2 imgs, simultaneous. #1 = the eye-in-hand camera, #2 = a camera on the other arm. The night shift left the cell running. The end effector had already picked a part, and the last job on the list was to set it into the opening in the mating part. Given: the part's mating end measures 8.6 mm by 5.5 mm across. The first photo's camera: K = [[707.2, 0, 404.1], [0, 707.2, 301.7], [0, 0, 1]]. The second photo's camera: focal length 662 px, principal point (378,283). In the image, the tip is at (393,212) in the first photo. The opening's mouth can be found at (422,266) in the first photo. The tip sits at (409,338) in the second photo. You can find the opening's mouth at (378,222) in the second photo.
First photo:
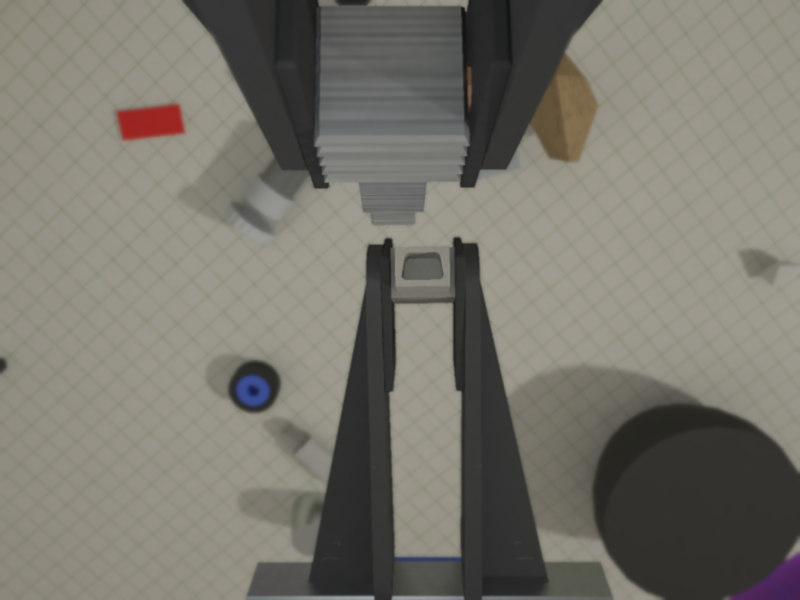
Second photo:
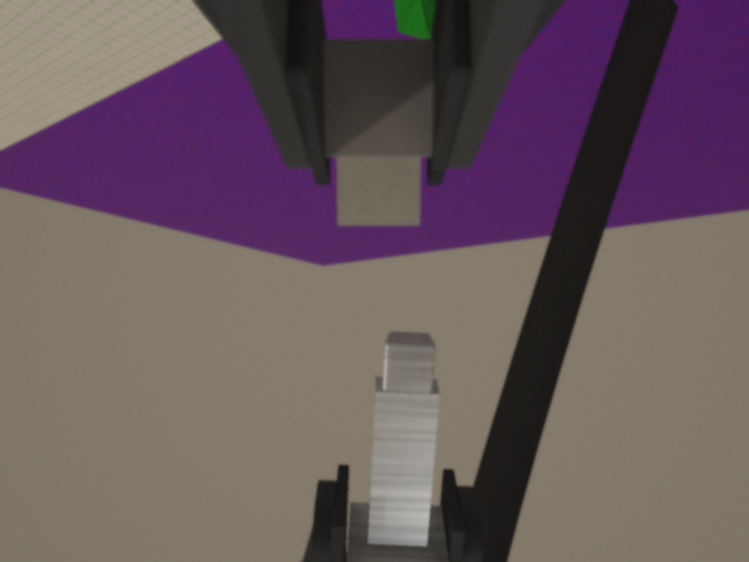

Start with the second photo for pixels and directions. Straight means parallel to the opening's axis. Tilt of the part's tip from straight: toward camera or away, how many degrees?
Toward, 6°
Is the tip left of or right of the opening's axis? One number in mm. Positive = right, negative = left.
5.1
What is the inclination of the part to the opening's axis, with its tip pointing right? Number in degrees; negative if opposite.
3
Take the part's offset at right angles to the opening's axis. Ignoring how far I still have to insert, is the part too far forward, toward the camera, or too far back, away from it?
It's too far back.
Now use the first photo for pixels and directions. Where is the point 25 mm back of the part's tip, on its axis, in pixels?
(392,162)
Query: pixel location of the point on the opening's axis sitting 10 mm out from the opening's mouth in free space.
(421,258)
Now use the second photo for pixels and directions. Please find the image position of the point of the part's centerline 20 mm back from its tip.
(403,440)
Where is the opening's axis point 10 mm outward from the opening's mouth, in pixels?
(378,285)
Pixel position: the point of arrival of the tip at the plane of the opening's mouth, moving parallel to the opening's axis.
(411,216)
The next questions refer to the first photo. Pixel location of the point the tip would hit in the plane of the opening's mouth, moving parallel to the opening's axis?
(398,233)
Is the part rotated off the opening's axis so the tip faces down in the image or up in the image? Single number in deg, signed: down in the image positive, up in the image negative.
6
